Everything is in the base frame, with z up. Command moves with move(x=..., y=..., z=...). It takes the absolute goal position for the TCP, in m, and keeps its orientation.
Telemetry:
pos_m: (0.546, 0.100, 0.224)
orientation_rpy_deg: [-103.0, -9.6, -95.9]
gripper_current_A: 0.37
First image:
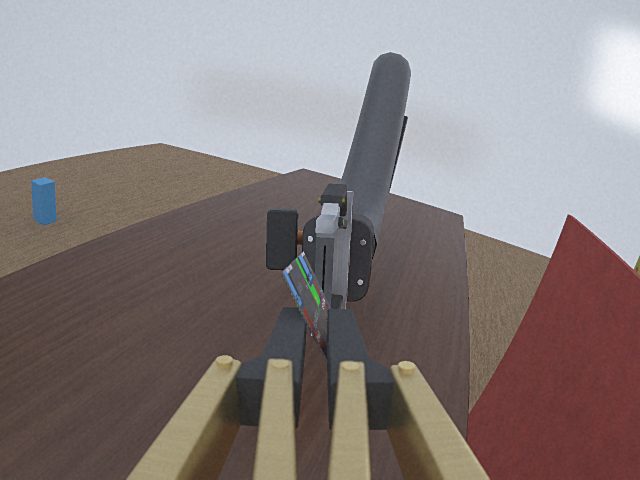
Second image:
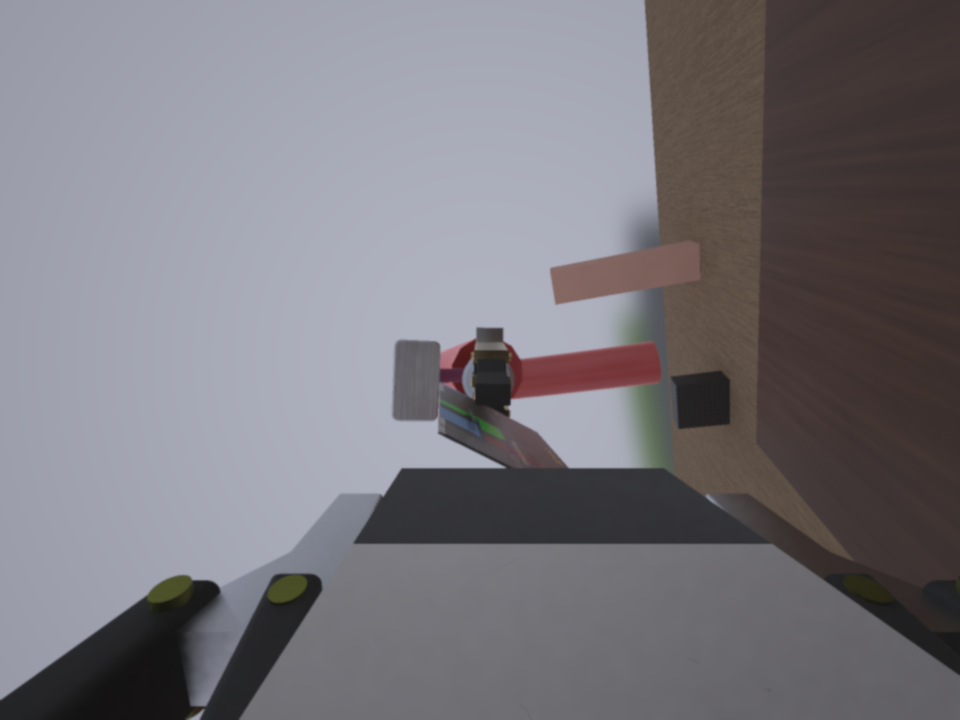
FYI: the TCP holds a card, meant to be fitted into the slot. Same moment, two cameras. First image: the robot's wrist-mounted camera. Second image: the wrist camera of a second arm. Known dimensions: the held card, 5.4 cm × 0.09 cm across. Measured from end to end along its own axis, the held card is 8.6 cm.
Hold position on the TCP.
move(x=0.546, y=0.100, z=0.224)
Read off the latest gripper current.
0.37 A
